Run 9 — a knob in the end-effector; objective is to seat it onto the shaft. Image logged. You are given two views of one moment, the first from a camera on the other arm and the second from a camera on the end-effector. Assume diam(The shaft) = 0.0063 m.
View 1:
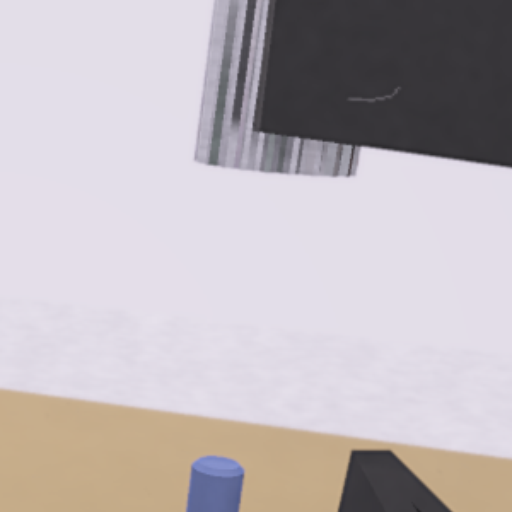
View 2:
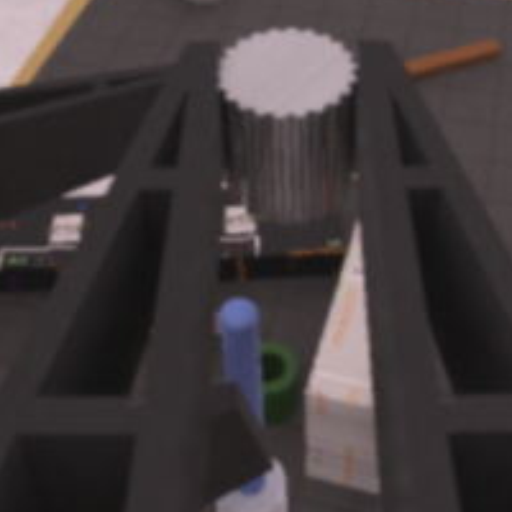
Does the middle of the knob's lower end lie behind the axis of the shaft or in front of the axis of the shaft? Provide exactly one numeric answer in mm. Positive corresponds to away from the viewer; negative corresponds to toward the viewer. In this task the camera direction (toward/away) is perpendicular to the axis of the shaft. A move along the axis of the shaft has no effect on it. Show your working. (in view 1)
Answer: View 1: lower end at (274, 167), shaft at (218, 462)
View 2: lower end at (289, 176), shaft at (238, 311)
Let g be the gap along the axis, d the offset away from view 1's camera, and s the offset to the right in view 1
s ≈ 1.9 mm
In view 1 it looks 35.6 mm out along the axis: 0.95 g + 0.31 d = 35.6
In view 2 it looks 8.6 mm across the axis (right is positive): 0.97 d - 0.25 s = 8.6
Solving: g = 34.4 mm, d = 9.4 mm
Final answer: +9.4
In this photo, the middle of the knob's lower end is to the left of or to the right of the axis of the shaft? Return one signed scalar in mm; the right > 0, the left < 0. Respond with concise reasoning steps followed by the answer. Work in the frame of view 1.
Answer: Lower end at (274, 167), shaft at (218, 462)
Gap along the axis ≈ 34.4 mm
Pushed straight on, it lands at (236, 442)
Its miss has a component of 15.4 px to the right
Scale that way ≈ 8.23 px/mm
Offset = 15.4 / 8.23 = 1.9 mm
Final answer: +1.9
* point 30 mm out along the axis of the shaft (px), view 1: (251, 211)
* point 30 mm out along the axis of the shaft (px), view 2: (230, 182)
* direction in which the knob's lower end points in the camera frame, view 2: [0.03, 0.81, 0.59]
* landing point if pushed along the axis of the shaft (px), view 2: (292, 327)
